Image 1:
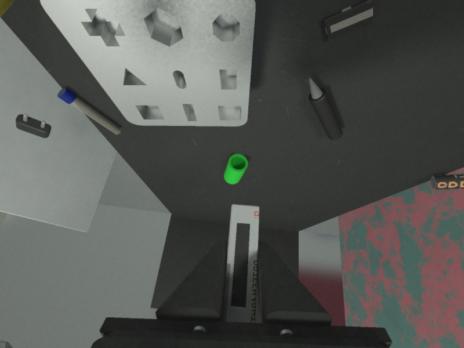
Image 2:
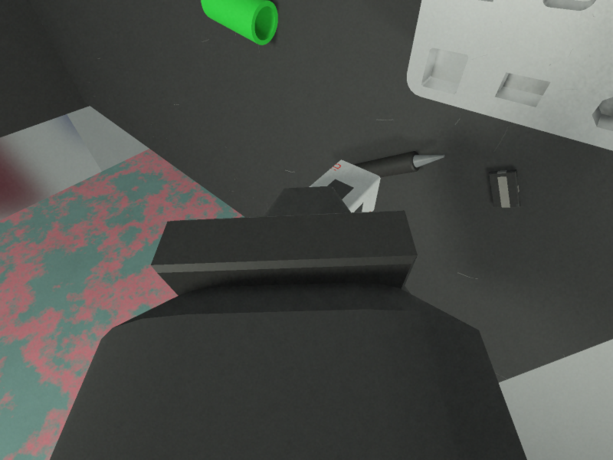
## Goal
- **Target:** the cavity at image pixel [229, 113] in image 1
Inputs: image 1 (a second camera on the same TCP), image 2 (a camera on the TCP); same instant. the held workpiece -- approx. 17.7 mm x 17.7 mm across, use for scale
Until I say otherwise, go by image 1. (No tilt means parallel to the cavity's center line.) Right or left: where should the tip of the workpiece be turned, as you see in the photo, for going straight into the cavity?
left

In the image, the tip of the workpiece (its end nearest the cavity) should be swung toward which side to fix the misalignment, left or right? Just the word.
left

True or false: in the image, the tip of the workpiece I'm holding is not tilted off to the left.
True

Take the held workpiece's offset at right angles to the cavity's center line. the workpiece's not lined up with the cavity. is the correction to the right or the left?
to the left

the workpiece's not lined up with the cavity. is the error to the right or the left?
to the right

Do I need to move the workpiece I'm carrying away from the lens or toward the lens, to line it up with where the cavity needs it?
I need to move it away from the lens.

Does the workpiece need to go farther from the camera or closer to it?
Farther from the camera, by 3 mm.
